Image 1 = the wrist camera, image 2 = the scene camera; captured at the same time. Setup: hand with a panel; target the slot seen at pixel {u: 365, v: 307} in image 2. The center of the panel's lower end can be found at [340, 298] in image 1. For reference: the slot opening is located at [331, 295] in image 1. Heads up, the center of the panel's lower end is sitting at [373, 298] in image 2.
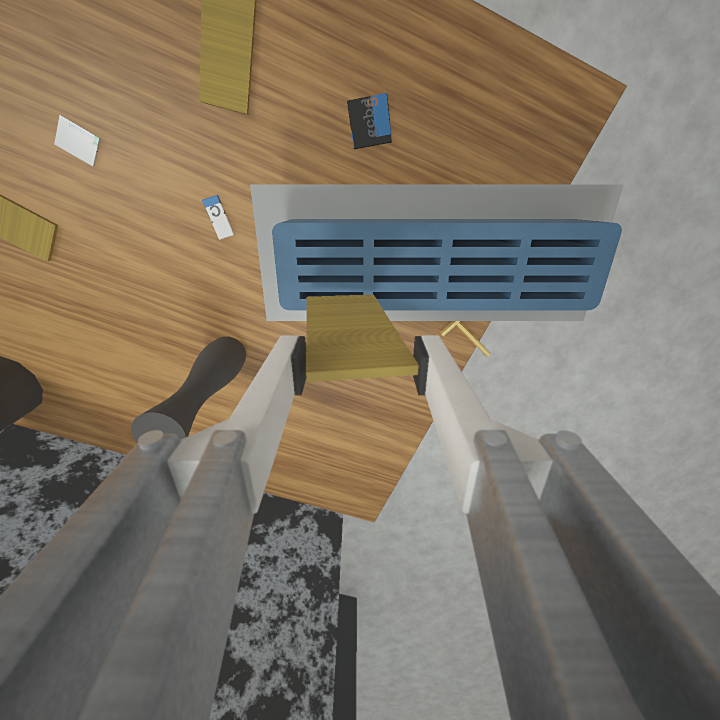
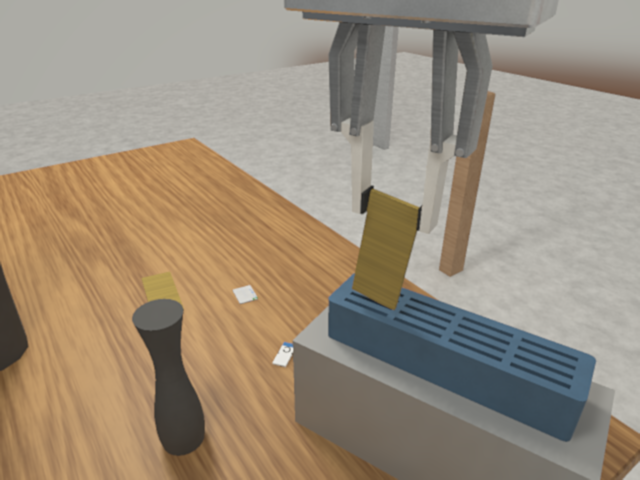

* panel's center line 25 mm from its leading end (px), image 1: [344, 312]
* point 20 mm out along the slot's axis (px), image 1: [328, 304]
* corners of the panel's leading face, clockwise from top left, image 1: [306, 296], [373, 294], [373, 300], [307, 303]
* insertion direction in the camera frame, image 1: [0.00, -0.43, 0.90]
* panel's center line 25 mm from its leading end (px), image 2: [379, 273]
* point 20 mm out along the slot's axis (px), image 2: [367, 286]
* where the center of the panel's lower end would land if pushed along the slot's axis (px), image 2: [372, 309]
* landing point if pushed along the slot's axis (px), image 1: [341, 294]
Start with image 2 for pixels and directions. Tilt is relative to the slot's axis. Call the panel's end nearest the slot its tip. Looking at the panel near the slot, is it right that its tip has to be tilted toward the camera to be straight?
Yes
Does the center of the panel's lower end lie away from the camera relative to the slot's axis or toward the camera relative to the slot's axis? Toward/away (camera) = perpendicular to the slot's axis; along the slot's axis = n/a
toward
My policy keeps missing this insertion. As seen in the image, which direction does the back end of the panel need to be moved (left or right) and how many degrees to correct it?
Left, 7 degrees
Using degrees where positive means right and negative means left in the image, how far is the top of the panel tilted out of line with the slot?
7°
